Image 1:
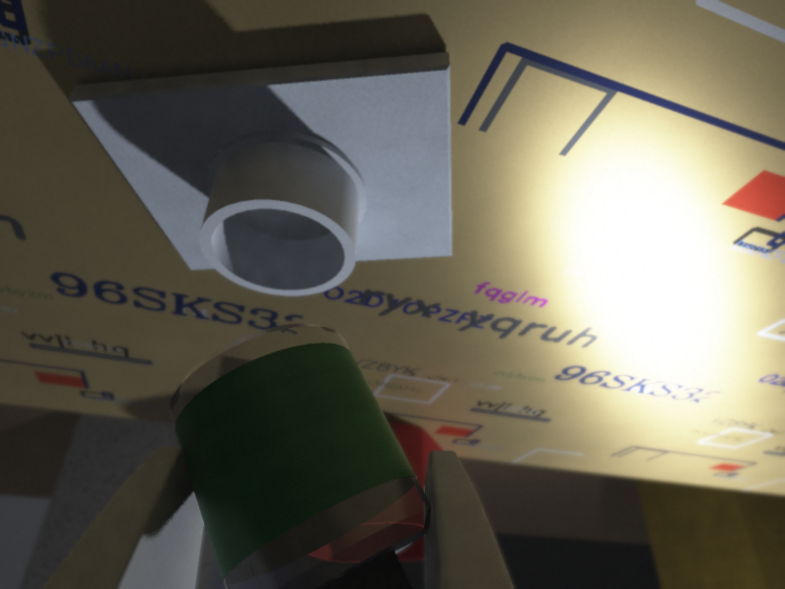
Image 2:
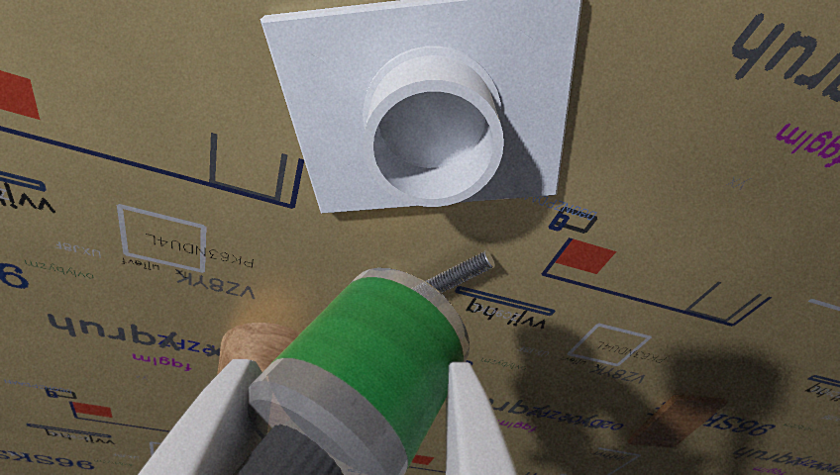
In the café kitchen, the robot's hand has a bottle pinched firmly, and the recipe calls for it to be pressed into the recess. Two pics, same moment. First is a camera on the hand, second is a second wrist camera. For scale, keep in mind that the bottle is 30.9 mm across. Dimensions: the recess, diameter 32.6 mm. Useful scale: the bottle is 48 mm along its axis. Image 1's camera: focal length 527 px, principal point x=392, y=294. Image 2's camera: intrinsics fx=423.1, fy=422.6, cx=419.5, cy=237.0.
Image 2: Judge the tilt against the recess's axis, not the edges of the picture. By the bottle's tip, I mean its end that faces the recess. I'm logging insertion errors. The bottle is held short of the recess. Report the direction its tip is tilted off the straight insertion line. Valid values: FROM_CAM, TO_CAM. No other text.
FROM_CAM
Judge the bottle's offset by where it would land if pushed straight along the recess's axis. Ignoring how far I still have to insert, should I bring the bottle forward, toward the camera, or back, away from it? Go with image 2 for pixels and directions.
I should bring it forward.
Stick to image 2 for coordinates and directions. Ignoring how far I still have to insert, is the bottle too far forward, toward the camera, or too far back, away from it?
It's too far back.
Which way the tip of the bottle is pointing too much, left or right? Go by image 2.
It points too much to the right.
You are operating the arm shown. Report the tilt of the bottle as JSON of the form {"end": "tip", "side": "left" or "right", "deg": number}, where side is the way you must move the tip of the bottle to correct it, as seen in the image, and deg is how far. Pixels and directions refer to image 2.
{"end": "tip", "side": "left", "deg": 28}
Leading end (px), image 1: x=259, y=370
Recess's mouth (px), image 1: x=279, y=253
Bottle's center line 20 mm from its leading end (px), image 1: x=304, y=477
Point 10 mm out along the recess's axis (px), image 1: x=273, y=286
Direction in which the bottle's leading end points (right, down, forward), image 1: [-0.46, -0.77, 0.44]
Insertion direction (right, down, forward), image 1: [0.01, -0.83, 0.55]
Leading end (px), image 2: x=410, y=318
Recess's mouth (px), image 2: x=433, y=150
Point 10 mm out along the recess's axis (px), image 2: x=433, y=169
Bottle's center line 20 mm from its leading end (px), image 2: x=360, y=385
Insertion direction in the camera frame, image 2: [0.00, -0.65, 0.76]
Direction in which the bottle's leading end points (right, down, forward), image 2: [0.47, -0.52, 0.71]
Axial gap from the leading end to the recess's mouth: 41.5 mm
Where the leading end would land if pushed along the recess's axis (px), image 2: x=413, y=210
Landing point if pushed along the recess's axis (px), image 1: x=287, y=195
